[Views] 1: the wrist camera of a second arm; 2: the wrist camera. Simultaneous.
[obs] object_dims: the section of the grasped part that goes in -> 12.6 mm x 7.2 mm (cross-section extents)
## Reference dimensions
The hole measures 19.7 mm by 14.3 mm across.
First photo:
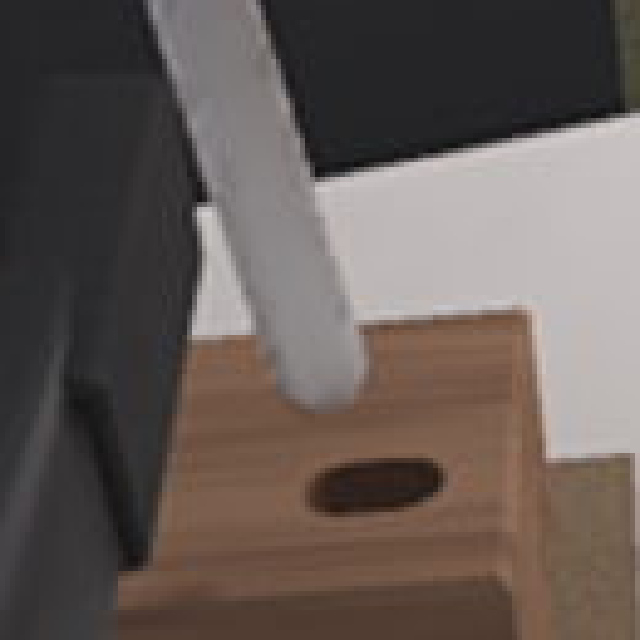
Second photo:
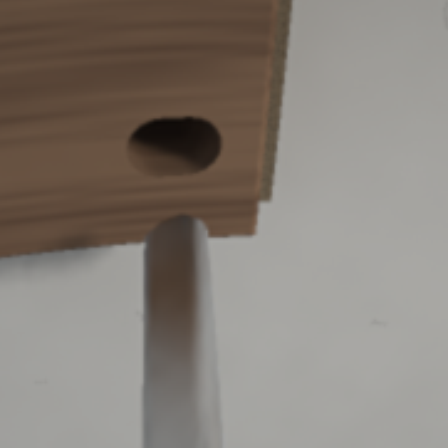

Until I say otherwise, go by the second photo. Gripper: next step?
Tilt the grasped part's rear end 8 degrees to the right and 2 degrees away from the viewer, pivoting on its leading end. Twist it 26 degrees clockwise, as seen from its rear end. Shift the grasped part 4.7 mm to the right and 7.3 mm toward the viewer. Then guide it straight in.
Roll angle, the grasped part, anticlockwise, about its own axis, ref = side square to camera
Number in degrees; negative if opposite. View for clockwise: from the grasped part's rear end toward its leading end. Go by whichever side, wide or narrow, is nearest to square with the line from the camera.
23
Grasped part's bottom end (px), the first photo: (330, 403)
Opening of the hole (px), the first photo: (374, 485)
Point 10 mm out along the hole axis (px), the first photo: (364, 420)
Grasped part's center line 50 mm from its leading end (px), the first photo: (216, 47)
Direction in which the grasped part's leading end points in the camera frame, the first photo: [0.24, 0.93, 0.29]
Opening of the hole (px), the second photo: (174, 147)
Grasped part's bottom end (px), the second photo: (175, 225)
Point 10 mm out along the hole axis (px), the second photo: (182, 170)
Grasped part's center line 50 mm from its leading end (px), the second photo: (181, 409)
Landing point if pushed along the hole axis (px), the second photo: (161, 181)
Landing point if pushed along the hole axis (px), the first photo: (348, 520)
